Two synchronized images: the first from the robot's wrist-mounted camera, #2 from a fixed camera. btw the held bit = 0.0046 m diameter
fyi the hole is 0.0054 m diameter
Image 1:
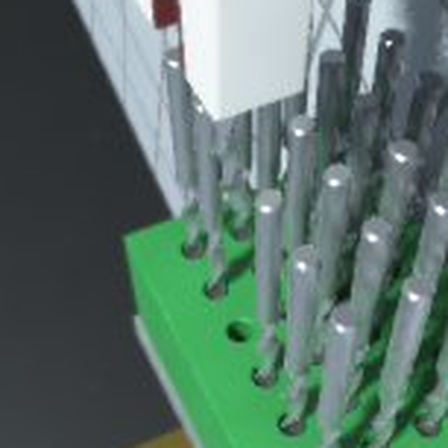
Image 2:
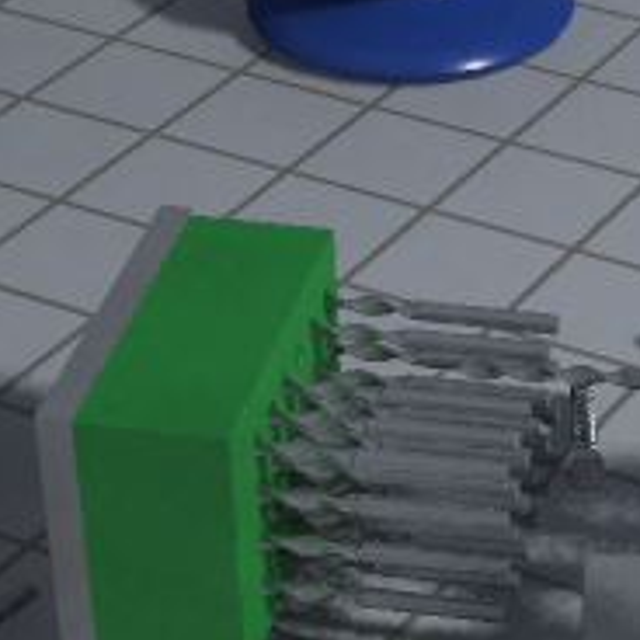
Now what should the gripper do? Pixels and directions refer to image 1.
Swing the held bit's tail end 4 degrees right and 14 degrees away from the camera, pivoting on its leading end. Move the held bit 4.6 mm towards the camera. Then guide it straight in.
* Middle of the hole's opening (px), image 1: (240, 330)
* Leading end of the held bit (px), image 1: (235, 200)
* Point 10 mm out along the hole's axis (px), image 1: (239, 302)
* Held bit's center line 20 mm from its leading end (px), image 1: (223, 139)
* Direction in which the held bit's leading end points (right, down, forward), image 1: [0.07, 0.31, 0.95]
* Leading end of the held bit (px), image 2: (462, 368)
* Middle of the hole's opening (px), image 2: (299, 356)
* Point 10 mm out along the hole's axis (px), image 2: (344, 361)
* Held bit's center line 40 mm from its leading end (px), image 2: (635, 378)
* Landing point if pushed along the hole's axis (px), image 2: (304, 352)
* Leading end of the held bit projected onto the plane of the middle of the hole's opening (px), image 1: (237, 311)
